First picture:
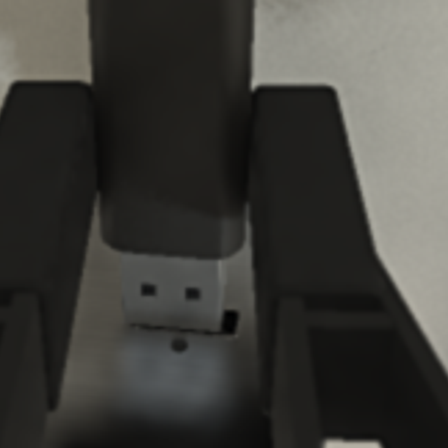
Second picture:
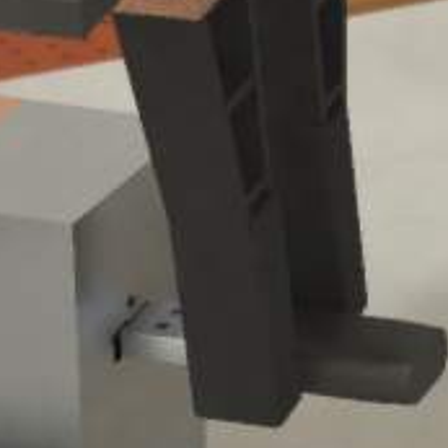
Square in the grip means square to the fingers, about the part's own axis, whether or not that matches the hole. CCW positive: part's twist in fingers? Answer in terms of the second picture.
-7°
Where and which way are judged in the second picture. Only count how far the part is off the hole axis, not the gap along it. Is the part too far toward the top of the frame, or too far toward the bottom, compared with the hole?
Too far toward the top
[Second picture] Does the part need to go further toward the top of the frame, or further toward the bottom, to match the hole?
Further toward the bottom
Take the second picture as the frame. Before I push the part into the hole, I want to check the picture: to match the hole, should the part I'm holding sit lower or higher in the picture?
lower
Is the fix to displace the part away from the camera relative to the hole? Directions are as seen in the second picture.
No
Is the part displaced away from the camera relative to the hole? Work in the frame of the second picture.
Yes
